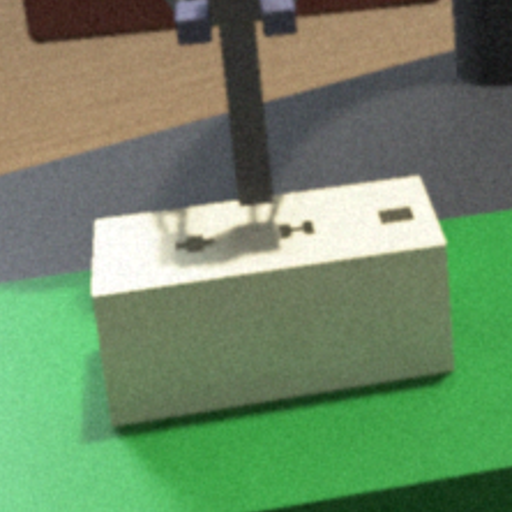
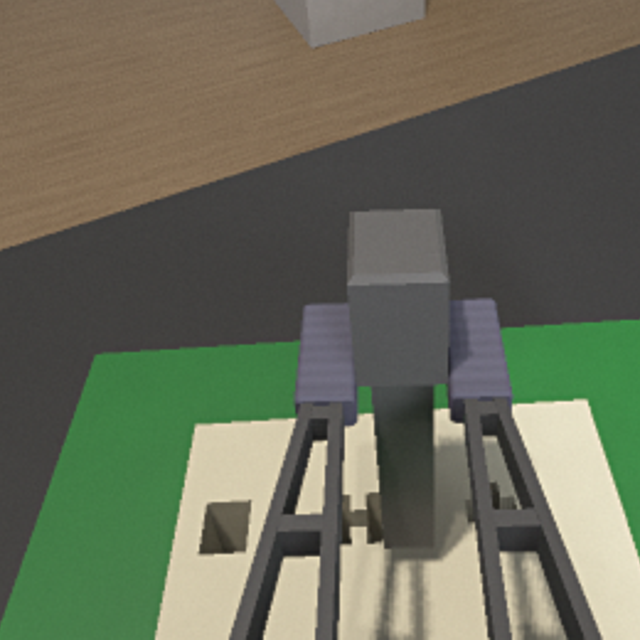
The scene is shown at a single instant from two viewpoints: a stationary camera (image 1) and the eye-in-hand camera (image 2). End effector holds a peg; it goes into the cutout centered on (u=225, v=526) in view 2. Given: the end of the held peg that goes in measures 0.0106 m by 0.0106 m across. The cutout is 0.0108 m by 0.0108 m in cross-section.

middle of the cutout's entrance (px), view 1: (395, 215)
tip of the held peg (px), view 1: (256, 198)
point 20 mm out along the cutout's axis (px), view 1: (391, 156)
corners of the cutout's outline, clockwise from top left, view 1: (376, 210), (410, 205), (415, 219), (381, 224)
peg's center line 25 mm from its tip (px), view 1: (247, 123)
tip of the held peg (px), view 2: (408, 519)
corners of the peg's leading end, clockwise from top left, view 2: (383, 494), (430, 493), (434, 547), (384, 548)
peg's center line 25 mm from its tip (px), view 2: (405, 456)
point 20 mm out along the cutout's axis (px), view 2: (211, 481)
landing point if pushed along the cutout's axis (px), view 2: (408, 541)
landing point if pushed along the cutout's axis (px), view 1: (259, 226)
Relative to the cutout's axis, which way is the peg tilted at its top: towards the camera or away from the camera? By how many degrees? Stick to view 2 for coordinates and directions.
0.0°
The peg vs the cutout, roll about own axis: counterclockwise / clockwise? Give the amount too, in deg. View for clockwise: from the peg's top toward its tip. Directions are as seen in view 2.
2.2° clockwise
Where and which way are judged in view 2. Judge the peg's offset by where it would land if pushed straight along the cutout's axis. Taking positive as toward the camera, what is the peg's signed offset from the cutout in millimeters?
+15.1 mm
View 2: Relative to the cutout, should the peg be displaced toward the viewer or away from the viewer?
Away from the viewer
